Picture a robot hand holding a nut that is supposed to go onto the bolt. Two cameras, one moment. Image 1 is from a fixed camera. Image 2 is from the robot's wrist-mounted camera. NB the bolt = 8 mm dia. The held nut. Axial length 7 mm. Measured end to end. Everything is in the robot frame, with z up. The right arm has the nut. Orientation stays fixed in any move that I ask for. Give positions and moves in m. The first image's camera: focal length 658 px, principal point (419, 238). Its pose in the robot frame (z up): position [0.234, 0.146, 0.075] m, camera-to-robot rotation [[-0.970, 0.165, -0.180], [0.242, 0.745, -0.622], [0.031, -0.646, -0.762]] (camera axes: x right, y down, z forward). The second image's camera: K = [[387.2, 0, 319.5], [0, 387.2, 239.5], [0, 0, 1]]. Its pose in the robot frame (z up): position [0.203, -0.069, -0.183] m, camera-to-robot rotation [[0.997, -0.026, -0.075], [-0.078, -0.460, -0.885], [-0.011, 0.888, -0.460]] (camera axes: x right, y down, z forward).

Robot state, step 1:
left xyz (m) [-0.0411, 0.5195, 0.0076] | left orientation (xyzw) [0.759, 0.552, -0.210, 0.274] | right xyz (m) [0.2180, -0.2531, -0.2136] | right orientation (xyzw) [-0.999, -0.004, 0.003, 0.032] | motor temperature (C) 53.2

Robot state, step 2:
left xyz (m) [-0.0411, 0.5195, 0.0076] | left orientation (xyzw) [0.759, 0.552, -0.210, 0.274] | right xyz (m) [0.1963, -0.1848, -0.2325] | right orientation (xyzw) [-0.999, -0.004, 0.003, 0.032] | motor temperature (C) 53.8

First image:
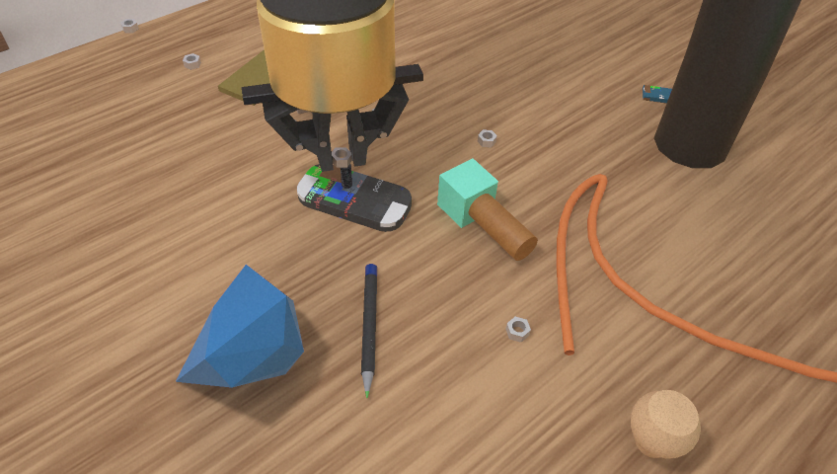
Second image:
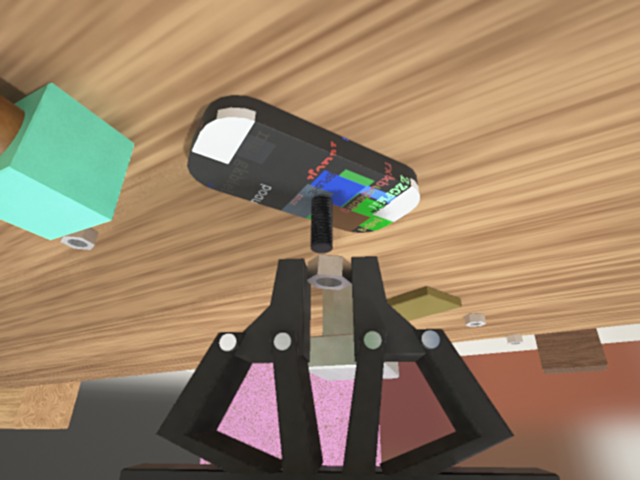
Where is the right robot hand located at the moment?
[0.1963, -0.1848, -0.2325]
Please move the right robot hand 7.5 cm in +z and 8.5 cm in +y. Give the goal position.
[0.1963, -0.0998, -0.1575]
